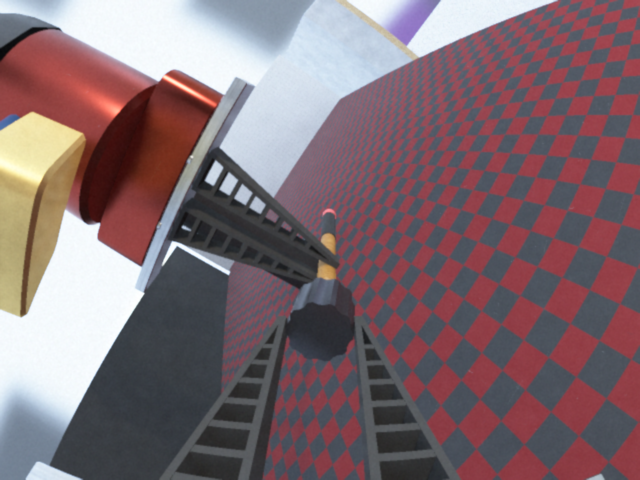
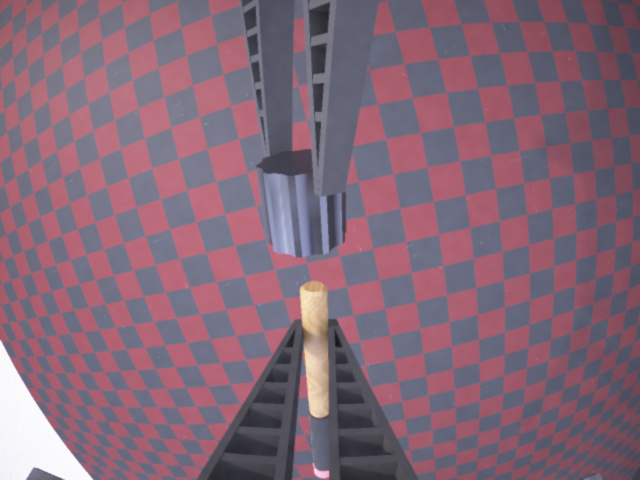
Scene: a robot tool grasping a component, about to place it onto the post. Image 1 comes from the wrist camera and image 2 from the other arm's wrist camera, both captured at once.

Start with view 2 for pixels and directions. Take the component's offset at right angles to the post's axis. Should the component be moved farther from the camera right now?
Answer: Yes
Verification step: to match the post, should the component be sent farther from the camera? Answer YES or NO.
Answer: YES
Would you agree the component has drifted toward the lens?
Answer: Yes
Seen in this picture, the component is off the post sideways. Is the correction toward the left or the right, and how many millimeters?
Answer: Toward the right, 1 mm
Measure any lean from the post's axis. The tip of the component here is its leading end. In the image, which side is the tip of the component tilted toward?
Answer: Right
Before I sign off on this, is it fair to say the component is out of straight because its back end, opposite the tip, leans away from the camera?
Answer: No
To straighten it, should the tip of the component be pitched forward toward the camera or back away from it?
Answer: The tip should be pitched forward toward the camera.
